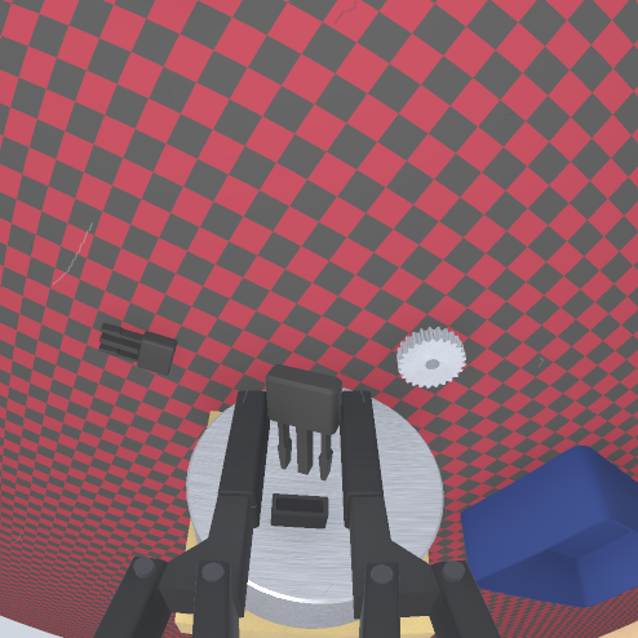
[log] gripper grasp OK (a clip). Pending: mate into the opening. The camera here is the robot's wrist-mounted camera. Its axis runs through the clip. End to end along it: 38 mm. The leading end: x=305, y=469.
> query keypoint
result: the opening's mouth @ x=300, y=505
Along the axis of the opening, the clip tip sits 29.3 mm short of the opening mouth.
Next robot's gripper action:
Tilt the clip's back end 7° to the right and 9° toward the viewer, pivoting on its leading end. Twist it 20° anticlockwise, as seen from its back end. Move the clip 2.5 mm away from the viewer. Then push it straight in.

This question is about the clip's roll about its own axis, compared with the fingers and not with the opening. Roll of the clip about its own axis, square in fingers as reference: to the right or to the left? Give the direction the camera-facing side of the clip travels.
left

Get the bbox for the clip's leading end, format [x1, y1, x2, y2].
[280, 458, 330, 481]

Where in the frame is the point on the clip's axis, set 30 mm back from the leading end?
x=303, y=399

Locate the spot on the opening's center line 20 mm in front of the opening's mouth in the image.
x=304, y=477

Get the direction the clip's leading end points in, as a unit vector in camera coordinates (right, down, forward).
[0.00, 0.84, 0.54]

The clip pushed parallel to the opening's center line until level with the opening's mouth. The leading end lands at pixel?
x=299, y=511

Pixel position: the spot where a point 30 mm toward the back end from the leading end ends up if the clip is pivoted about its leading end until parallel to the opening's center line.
x=313, y=411
